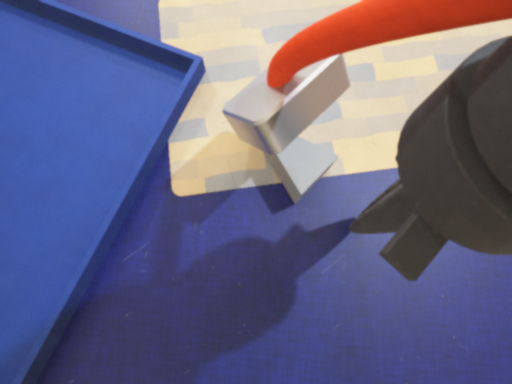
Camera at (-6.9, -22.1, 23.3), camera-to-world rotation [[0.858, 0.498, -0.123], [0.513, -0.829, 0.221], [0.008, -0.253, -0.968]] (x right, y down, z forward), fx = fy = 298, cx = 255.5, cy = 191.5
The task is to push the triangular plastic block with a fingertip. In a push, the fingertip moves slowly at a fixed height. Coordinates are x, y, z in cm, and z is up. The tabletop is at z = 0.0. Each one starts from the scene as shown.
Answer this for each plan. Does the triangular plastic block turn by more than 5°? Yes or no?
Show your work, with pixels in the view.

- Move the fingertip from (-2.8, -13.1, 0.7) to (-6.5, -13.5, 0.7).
Center of mass: (294, 161)
Path: (357, 196) to (313, 176)
Looking along the push, its line passes 0.2 cm left of the center of mass.
That leaves almost no lever to turn it.
Answer: No

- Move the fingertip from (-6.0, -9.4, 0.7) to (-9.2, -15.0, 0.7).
Center of mass: (294, 161)
Path: (342, 139) to (274, 175)
The line of the push goes through the center of mass.
The fingertip meets that side 33° from head-on, so it slides along it, and the force ends up left of the center of mass.
That turns it clockwise.
Answer: Yes
